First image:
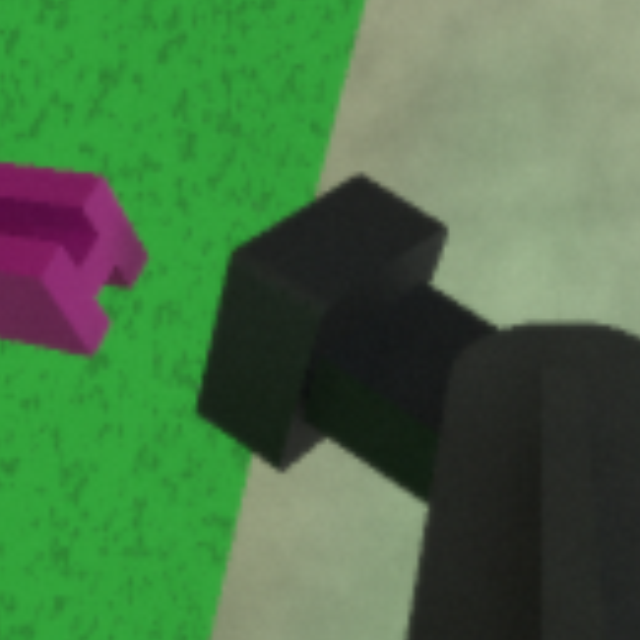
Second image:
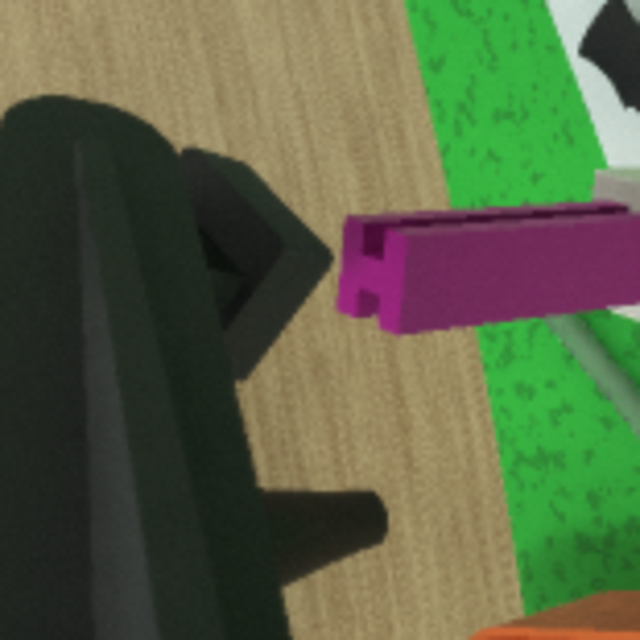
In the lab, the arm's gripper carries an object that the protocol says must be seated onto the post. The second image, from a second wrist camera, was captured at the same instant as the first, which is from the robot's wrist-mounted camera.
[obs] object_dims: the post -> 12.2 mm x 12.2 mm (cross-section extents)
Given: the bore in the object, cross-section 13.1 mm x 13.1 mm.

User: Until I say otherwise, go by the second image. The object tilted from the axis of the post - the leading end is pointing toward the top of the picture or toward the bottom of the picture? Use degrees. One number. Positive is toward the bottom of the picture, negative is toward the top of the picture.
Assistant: +10.3
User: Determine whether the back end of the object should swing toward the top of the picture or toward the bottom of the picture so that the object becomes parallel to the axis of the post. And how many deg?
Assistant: Down, 10.3°
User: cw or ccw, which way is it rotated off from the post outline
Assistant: cw
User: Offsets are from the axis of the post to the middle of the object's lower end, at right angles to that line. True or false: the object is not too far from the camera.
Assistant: False
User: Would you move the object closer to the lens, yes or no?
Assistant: Yes
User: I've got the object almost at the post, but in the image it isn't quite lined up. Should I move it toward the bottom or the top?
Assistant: bottom
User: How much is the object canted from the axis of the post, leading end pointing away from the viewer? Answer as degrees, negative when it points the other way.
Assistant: +19.3
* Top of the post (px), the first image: (97, 267)
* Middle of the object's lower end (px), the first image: (277, 291)
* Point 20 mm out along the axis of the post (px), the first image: (283, 299)
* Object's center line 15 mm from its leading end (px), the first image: (413, 380)
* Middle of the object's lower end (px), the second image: (242, 270)
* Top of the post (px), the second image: (370, 274)
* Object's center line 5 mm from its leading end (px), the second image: (215, 264)
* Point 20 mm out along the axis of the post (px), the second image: (235, 287)
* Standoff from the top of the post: 1.81 cm
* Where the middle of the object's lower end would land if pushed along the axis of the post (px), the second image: (363, 260)
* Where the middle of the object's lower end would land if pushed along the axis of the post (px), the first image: (111, 263)
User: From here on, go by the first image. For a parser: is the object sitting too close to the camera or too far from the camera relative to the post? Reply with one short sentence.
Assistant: It is too far from the camera.
